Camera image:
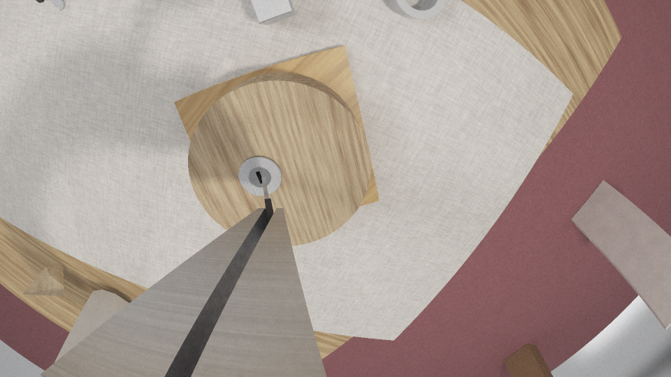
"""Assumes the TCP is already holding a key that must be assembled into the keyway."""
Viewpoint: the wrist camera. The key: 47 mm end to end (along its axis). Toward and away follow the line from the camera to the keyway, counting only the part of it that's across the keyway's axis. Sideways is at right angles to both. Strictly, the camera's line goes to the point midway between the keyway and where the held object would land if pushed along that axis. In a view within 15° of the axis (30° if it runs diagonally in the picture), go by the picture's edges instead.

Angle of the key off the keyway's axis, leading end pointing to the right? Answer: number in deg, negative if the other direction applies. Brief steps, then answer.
Leading end at (263, 180)
30 mm back along its center line: (269, 211)
If it were straight, that would be at (256, 210)
The difference has a component of 12.7 px to the right
At about 2.04 px/mm, that's 12.7 / 2.04 = 6.2 mm
Its tail end leans asin(6.2 / 30) = 12° that way, so its leading end points to the left
So: -12
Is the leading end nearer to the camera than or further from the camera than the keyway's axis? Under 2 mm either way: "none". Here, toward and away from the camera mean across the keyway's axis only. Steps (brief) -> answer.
Leading end at (263, 180), keyway at (259, 177)
Gap along the axis ≈ 8.8 mm
Pushed straight in, it lands at (265, 173)
Its miss has a component of 5.6 px nearer to the camera
Scale that way ≈ 1.47 px/mm
Offset = 5.6 / 1.47 = 3.8 mm
So: nearer
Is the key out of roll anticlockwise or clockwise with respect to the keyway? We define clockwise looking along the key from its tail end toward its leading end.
clockwise
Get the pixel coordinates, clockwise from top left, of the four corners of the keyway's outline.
(255, 172), (259, 170), (264, 182), (260, 183)
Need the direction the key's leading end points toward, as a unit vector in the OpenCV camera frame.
[-0.30, -0.53, 0.79]
